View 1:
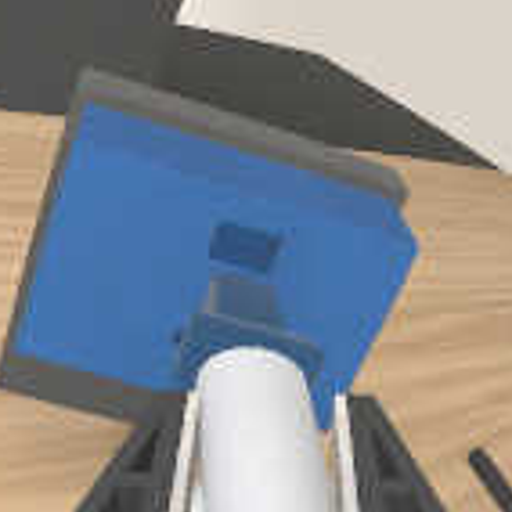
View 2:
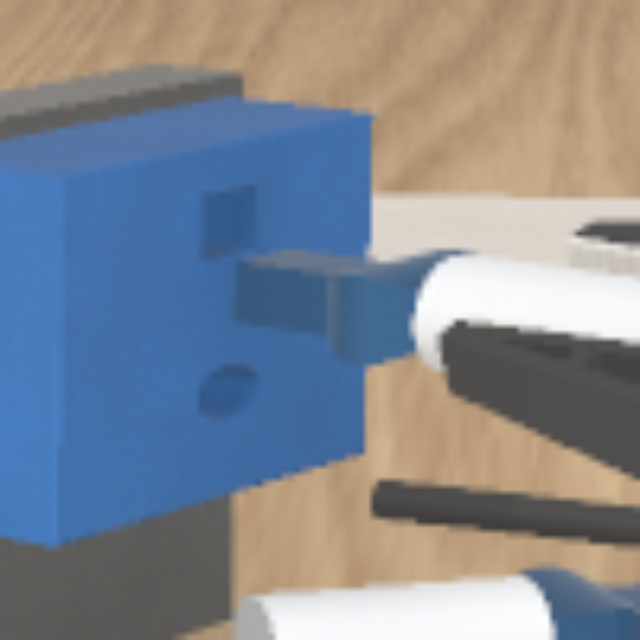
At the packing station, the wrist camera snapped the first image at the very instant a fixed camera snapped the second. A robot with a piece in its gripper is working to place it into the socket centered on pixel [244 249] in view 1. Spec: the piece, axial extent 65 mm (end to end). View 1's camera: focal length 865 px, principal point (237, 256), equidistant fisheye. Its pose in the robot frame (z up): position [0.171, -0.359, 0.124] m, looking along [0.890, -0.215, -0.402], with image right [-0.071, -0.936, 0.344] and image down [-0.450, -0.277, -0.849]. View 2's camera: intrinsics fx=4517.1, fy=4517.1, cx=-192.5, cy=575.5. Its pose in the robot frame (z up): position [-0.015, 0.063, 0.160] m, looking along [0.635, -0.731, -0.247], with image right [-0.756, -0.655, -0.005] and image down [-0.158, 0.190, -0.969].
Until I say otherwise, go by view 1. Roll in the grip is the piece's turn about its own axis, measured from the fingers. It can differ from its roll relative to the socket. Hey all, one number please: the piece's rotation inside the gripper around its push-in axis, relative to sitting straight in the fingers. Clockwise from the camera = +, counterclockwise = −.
20°

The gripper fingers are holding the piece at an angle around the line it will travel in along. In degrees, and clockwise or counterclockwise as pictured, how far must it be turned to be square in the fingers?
20 degrees, counterclockwise

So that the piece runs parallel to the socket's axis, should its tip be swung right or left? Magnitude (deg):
0°

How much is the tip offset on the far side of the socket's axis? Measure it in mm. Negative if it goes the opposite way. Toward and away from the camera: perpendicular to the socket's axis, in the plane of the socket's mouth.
7.1

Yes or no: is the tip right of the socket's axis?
no

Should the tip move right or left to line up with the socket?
right
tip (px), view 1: (238, 295)
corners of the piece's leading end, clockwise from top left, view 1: (216, 270), (273, 286), (259, 319), (203, 304)
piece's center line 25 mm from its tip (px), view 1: (250, 374)
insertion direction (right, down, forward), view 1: [-0.07, -0.45, 0.89]
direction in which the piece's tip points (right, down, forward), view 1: [-0.07, -0.45, 0.89]
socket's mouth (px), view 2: (231, 224)
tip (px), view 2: (260, 285)
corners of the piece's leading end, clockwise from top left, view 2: (235, 262), (286, 250), (285, 307), (234, 320)
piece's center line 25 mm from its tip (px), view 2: (429, 309)
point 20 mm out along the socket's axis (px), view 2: (364, 242)
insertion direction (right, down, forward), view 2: [-0.76, -0.16, 0.64]
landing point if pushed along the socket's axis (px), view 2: (235, 281)
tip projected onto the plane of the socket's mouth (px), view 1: (237, 285)
